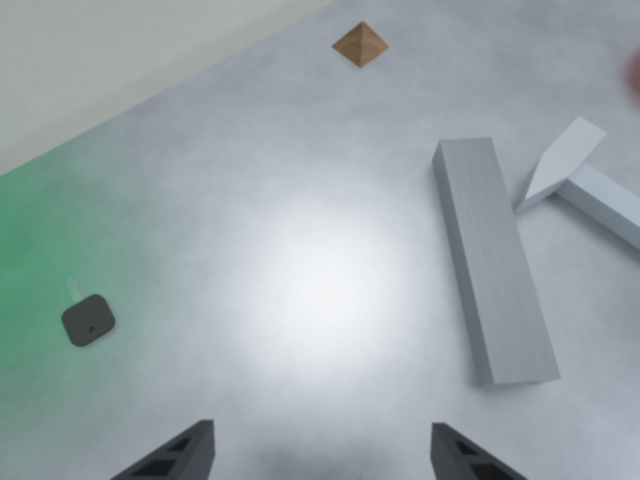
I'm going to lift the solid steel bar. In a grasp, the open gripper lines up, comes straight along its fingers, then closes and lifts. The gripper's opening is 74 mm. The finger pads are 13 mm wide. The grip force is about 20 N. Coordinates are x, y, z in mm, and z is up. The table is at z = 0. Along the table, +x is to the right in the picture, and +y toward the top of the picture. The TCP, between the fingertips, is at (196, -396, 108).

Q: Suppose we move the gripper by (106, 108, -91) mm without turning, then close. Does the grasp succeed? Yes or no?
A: Yes
